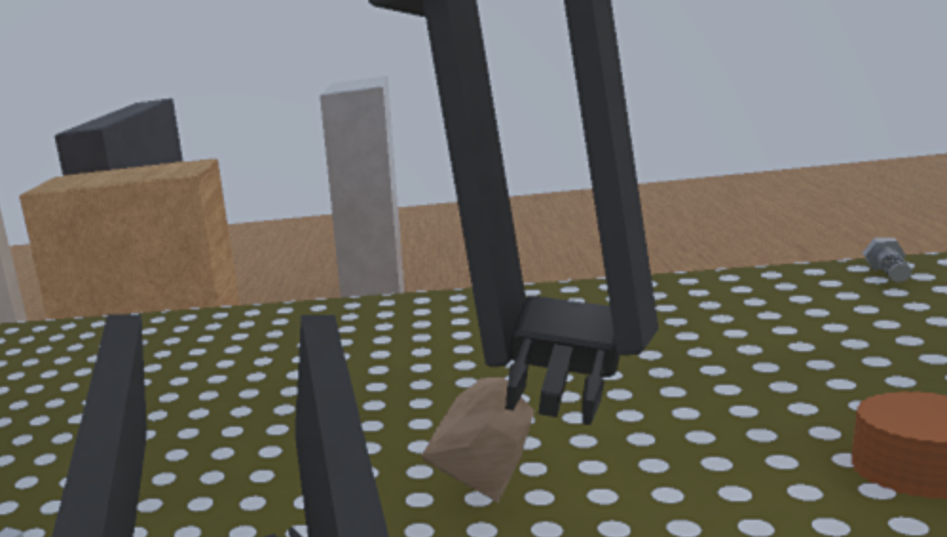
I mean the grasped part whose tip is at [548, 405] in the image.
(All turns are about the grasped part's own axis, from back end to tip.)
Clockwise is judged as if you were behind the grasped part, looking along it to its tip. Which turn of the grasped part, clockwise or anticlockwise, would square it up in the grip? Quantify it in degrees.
19° clockwise
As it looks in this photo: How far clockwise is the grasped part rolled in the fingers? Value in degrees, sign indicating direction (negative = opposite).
19
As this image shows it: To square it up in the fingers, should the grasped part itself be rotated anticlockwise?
Yes
